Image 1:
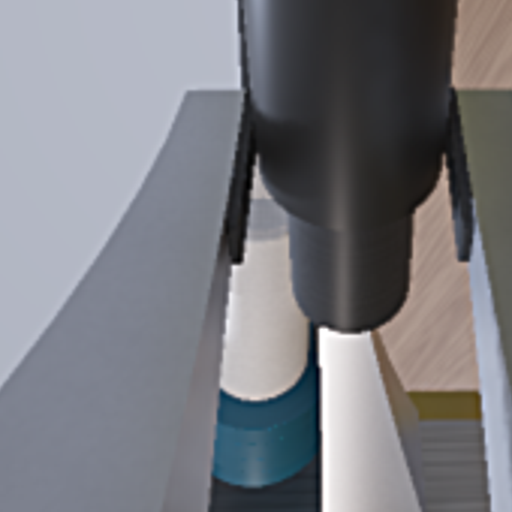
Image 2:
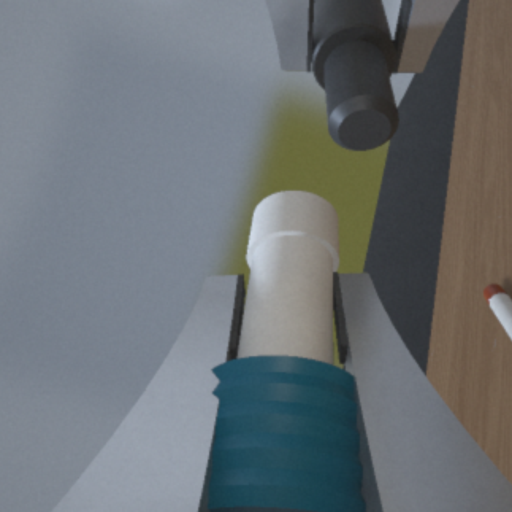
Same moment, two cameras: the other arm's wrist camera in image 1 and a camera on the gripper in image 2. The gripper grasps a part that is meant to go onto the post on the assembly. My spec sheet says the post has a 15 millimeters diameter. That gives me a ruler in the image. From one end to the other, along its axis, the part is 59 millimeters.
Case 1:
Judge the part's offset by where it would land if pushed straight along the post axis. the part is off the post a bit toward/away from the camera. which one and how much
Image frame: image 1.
away, 22.9 mm
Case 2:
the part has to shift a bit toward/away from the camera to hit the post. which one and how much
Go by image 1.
toward, 22.9 mm
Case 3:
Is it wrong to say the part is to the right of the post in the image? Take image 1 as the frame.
Yes
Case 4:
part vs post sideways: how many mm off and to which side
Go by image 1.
11.9 mm, left
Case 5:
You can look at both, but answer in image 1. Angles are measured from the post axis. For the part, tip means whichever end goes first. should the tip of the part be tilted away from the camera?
no
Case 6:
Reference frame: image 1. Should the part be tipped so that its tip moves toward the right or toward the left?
Its tip should move toward the left.
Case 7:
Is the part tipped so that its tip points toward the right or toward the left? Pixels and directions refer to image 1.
Its tip points toward the right.
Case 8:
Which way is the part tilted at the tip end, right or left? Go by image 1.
Right
